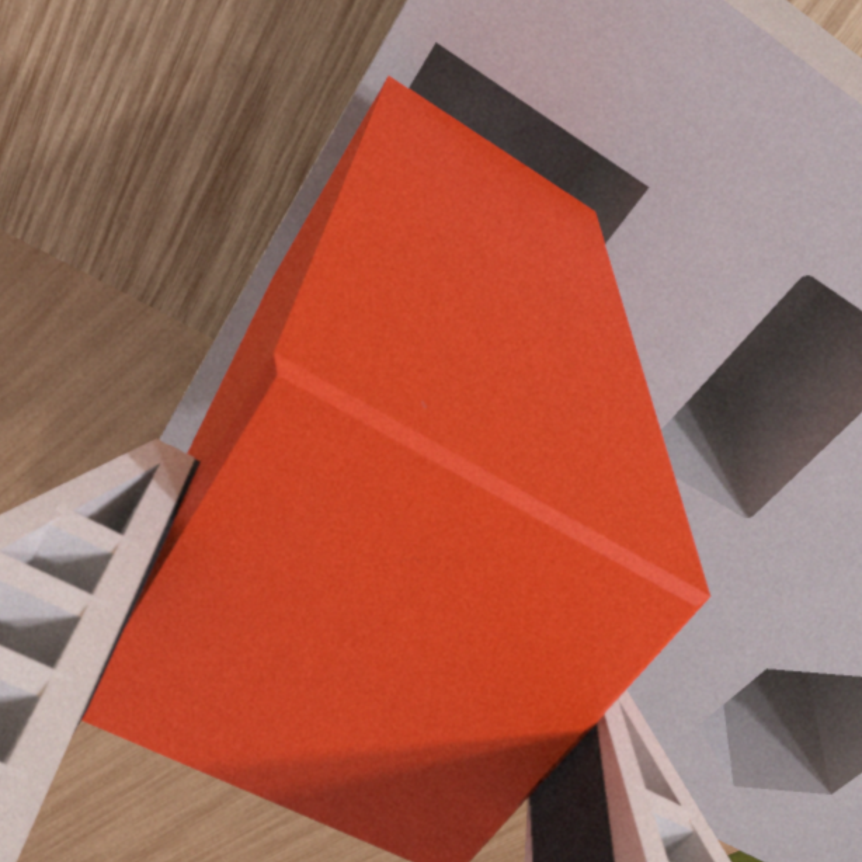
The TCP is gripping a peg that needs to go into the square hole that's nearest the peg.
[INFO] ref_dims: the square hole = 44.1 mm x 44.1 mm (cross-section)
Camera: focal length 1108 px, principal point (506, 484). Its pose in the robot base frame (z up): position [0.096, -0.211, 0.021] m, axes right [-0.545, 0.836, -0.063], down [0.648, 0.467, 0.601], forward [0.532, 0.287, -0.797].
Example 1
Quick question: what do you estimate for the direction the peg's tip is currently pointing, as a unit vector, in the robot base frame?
[0.14, 0.00, -0.99]

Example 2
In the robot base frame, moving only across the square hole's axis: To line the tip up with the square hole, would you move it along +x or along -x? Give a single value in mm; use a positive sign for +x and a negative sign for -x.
-4.7

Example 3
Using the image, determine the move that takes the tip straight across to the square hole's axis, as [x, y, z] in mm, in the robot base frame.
[-4.7, 5.6, 0.0]

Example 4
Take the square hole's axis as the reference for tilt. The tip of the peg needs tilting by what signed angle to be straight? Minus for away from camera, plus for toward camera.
+8°

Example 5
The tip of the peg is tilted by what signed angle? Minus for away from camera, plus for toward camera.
-8°

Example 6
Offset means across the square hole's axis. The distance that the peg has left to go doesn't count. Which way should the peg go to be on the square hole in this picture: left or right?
right

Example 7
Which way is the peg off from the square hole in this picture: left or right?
left

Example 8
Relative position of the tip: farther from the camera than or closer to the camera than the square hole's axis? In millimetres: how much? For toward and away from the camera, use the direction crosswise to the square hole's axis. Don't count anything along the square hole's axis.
2.6 mm farther

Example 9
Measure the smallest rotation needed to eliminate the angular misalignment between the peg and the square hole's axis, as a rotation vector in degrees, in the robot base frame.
[0, 8, 0]

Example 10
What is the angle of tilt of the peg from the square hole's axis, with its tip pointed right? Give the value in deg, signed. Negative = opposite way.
-3

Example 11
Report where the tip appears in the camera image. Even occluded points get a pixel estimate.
(431, 244)

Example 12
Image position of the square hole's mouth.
(477, 217)

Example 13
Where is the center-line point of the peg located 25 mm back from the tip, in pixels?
(424, 295)

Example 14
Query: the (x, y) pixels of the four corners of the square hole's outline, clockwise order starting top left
(435, 41), (649, 187), (512, 363), (314, 245)

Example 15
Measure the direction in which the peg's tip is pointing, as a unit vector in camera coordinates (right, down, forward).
[-0.02, -0.50, 0.87]

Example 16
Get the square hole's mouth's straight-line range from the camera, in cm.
20.6 cm

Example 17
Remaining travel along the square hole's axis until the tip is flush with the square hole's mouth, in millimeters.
10.1 mm

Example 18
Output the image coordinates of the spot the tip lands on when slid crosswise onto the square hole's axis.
(472, 241)

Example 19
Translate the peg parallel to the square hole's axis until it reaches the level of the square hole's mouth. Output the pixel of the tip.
(437, 220)

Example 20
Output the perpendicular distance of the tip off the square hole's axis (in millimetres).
7.3
